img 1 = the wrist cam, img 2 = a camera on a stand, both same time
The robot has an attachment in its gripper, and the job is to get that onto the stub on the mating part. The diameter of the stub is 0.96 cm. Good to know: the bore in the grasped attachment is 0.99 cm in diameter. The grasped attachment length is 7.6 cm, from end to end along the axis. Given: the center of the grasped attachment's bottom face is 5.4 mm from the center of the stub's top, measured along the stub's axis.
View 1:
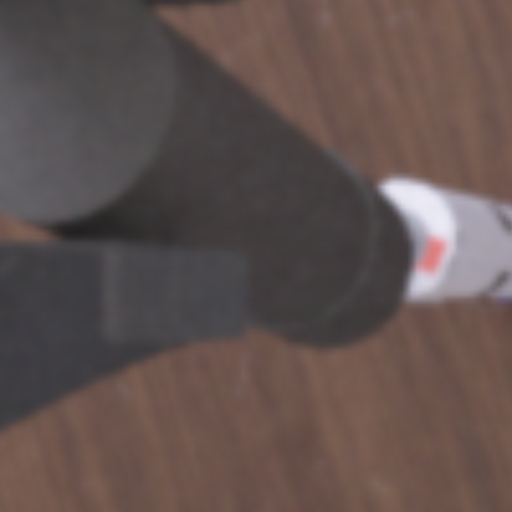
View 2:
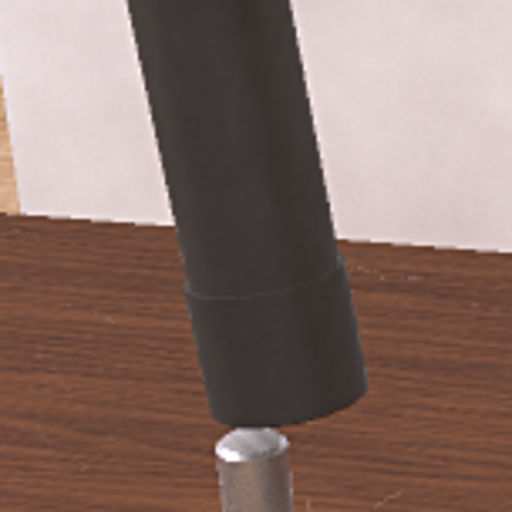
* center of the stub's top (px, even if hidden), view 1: (311, 229)
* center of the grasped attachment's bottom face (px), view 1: (328, 261)
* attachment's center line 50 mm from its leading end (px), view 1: (176, 169)
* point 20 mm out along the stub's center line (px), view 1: (256, 222)
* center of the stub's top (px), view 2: (251, 440)
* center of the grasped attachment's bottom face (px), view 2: (290, 400)
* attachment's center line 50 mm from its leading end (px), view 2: (214, 27)
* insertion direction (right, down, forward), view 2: [0.05, 0.85, 0.52]
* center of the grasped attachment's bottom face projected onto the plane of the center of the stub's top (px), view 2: (293, 436)
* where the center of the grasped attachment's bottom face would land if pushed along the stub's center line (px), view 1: (341, 262)

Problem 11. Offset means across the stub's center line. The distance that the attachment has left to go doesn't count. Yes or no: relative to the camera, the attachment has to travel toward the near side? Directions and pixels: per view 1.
No

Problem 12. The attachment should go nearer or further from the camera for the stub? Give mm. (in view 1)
Further, 4.3 mm.

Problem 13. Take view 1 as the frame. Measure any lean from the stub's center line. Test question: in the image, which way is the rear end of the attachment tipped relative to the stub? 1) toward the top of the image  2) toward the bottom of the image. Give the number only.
1

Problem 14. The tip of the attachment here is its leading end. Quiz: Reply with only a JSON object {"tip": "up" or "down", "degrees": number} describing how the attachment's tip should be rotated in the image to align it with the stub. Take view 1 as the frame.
{"tip": "up", "degrees": 9}

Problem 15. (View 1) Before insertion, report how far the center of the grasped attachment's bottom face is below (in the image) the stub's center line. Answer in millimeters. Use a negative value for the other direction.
3.7

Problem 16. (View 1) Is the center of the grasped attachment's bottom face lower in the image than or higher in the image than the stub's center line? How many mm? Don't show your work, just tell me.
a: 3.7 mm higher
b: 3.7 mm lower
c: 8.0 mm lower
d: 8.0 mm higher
b

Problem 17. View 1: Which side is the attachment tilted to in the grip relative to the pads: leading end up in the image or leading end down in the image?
down

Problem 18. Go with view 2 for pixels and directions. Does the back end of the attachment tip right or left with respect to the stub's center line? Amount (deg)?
left, 6 degrees

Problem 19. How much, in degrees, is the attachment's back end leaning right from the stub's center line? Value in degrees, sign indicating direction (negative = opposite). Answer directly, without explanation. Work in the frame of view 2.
-6
